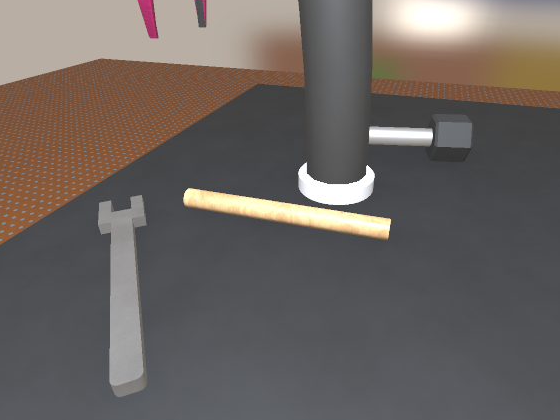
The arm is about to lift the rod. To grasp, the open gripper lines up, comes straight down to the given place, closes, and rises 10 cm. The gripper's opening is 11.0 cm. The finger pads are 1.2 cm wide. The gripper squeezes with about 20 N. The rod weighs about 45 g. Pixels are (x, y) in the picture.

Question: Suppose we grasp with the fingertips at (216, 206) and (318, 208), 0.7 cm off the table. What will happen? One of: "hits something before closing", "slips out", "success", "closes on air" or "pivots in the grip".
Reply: hits something before closing
